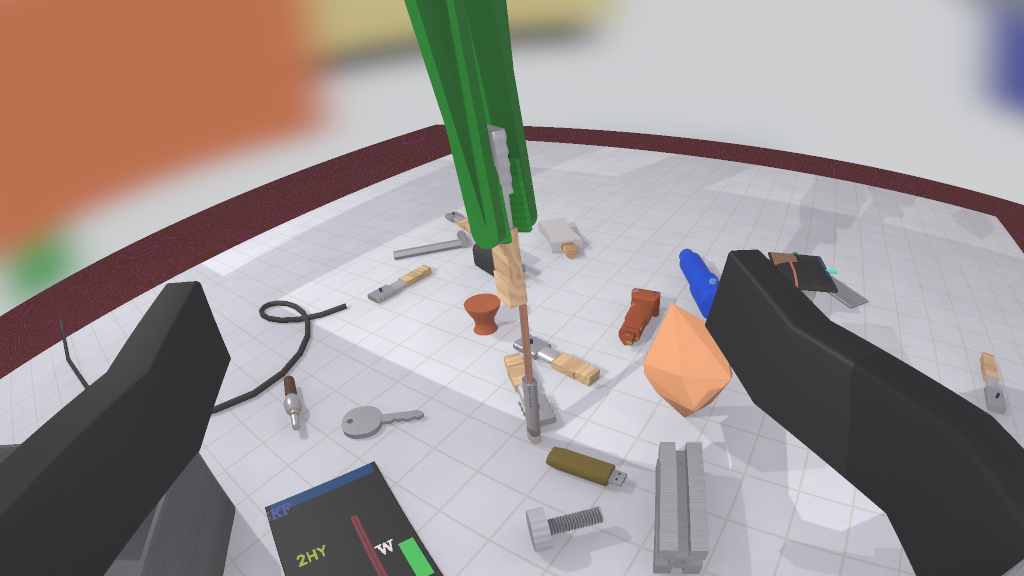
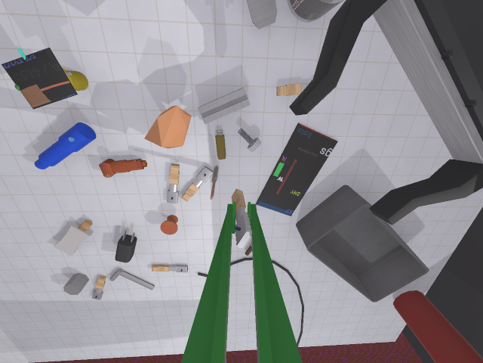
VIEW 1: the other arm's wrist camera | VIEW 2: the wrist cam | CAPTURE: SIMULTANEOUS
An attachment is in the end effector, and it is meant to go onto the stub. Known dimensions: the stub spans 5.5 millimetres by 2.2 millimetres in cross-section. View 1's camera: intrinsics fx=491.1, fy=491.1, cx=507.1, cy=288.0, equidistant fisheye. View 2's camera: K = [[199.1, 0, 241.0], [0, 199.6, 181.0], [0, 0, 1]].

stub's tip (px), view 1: (522, 303)
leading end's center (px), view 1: (512, 300)
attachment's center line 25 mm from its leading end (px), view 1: (503, 237)
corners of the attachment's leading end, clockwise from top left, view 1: (497, 297), (514, 290), (528, 302), (510, 309)
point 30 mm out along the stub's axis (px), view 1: (516, 240)
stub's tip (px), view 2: (211, 197)
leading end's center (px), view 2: (237, 194)
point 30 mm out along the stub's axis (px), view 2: (209, 213)
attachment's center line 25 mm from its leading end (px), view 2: (239, 208)
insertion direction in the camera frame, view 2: [-0.06, -0.43, 0.90]
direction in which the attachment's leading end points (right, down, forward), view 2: [-0.10, -0.44, 0.89]
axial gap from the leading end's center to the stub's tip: 19.4 mm
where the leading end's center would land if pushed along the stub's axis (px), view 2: (236, 184)
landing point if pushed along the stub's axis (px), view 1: (516, 344)
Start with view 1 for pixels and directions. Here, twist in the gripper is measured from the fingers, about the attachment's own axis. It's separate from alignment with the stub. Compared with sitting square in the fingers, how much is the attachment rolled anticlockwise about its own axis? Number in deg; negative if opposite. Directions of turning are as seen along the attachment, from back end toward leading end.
-28
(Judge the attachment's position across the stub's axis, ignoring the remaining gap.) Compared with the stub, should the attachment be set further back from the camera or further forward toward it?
Further back
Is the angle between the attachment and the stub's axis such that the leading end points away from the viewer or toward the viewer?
away
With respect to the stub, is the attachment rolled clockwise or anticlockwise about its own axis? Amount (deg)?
3 degrees anticlockwise
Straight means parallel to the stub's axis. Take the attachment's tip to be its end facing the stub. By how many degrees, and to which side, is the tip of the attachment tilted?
2° to the right
